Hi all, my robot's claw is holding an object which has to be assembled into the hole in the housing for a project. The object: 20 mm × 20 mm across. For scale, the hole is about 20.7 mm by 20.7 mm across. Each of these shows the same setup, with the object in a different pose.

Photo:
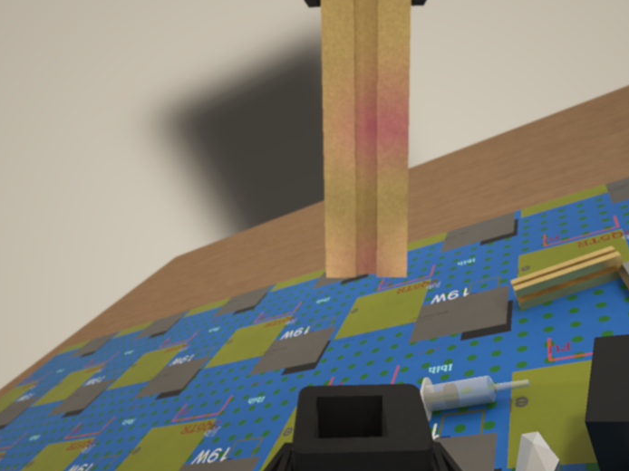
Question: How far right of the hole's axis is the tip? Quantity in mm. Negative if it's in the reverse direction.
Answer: 4.7
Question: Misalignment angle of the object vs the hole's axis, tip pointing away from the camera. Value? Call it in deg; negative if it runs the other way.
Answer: -11.1
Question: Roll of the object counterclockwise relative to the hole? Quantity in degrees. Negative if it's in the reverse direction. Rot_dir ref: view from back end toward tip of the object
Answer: -3.3
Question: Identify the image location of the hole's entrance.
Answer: (350, 415)
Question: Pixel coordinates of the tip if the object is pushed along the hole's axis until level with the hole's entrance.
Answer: (366, 407)

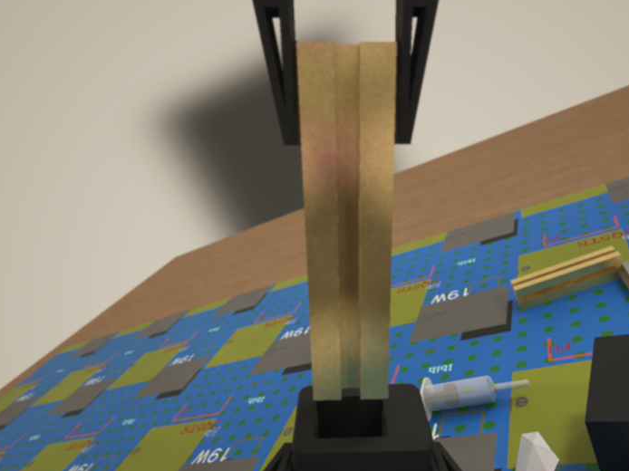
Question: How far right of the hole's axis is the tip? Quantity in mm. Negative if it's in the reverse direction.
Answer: 0.0
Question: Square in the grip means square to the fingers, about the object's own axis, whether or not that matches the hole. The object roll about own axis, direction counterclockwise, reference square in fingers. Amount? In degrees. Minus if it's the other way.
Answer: 0.0
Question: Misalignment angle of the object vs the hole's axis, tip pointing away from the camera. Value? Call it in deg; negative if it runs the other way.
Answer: 0.0
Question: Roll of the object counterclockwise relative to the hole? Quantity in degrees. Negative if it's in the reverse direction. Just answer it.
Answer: 0.0
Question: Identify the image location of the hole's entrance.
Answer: (350, 415)
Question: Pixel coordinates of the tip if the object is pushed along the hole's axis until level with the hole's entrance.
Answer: (350, 415)

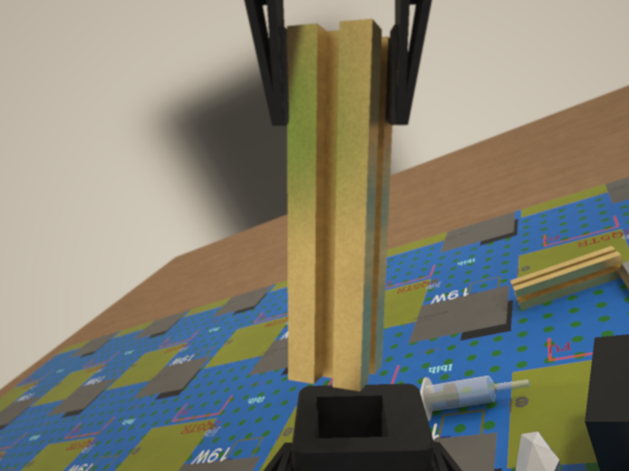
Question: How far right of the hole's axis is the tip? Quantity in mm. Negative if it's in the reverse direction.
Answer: -3.6
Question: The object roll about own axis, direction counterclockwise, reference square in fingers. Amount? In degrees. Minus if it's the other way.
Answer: -19.7
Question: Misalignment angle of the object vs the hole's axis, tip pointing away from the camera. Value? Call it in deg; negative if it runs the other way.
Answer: -9.4
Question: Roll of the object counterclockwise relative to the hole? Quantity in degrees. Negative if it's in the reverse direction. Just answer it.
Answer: -20.9
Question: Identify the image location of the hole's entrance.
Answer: (350, 415)
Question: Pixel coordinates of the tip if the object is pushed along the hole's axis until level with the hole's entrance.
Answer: (338, 422)

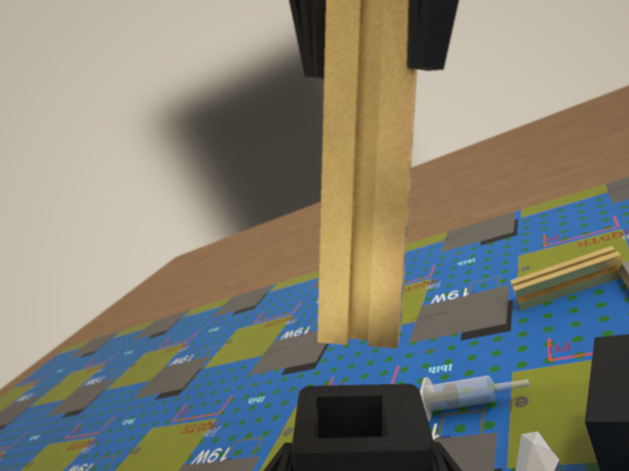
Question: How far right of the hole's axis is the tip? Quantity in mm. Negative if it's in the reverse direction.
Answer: 3.4
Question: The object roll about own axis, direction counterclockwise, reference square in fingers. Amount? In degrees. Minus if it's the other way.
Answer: 29.6
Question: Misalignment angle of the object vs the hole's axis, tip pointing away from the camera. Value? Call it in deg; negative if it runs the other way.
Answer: -10.9
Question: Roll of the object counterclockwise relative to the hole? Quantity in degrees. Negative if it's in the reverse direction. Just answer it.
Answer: -9.6
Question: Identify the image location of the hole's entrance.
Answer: (350, 415)
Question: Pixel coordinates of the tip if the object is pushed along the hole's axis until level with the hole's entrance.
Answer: (362, 422)

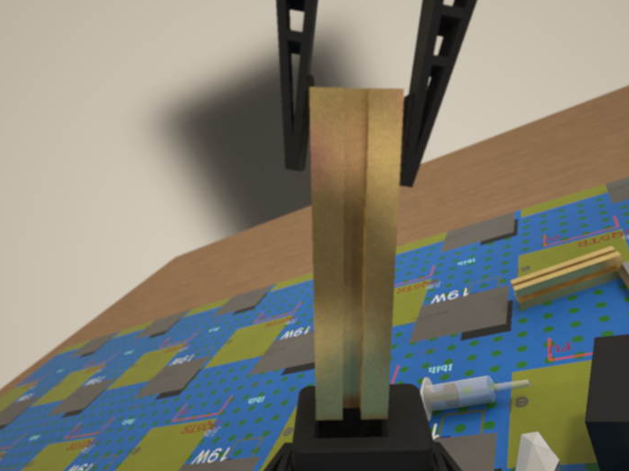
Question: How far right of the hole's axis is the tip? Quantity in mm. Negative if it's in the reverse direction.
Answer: 0.0
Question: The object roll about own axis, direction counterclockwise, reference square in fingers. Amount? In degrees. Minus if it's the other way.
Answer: 0.5
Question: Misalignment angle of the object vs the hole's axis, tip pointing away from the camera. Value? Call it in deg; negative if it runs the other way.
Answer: 0.1
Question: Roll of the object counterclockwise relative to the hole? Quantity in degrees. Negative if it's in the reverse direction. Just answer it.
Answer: 1.3
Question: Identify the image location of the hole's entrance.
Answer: (350, 415)
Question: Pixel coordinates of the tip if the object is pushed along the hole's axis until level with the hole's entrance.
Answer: (350, 410)
